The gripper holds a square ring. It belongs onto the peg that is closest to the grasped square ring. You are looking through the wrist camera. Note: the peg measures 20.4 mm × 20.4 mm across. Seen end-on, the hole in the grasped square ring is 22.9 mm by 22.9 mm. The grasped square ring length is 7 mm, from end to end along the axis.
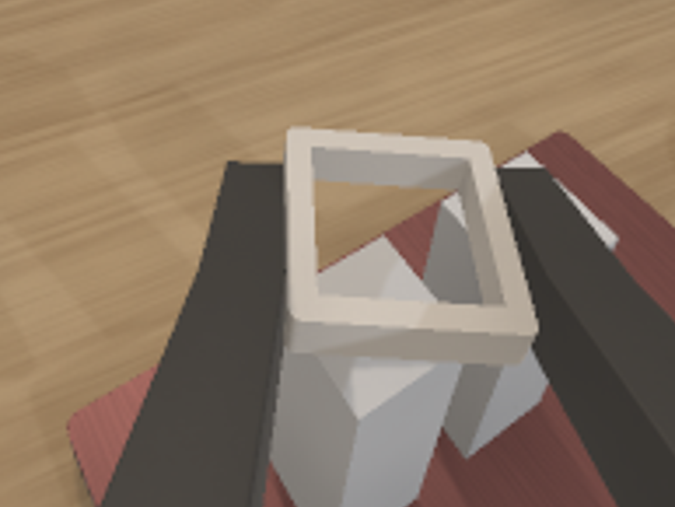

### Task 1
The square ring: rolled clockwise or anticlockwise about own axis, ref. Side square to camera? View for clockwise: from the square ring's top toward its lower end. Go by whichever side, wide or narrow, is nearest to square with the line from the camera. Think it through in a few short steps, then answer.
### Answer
Across its lower end, its midline runs from (281, 245) to (498, 260)
Square to the camera, that would run from (288, 213) to (499, 295)
So it's rolled about 21° anticlockwise
=> Anticlockwise

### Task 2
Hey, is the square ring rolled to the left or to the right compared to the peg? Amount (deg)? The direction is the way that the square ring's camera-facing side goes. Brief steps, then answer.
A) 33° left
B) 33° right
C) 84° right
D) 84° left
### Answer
Across its lower end, its midline runs from (281, 245) to (498, 260)
Matched to the peg, that would run from (300, 301) to (469, 210)
So it's rolled about 33° to the left
=> A

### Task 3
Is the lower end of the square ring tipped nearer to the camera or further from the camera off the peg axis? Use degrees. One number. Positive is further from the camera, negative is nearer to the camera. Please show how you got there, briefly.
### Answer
If it were straight, the square ring would be seen about 33° from end-on
It's seen about 38° from end-on
Its top leans 38 - 33 = 5° further from the camera, so its lower end points nearer to the camera
=> -5

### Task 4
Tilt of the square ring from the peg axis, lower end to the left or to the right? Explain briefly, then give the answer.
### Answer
Lower end at (390, 252)
10 mm back along its center line: (405, 205)
If it were straight, that would be at (399, 208)
The difference has a component of 4.8 px to the right
At about 7.96 px/mm, that's 4.8 / 7.96 = 0.6 mm
Its top leans asin(0.6 / 10) = 3° that way, so its lower end points to the left
=> Left
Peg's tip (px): (372, 319)
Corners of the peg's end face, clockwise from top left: (278, 297), (383, 235), (470, 341), (358, 419)
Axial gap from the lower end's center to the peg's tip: 17.7 mm
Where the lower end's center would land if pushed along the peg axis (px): (377, 320)
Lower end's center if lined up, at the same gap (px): (385, 251)
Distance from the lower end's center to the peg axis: 0.7 mm
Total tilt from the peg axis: 5°
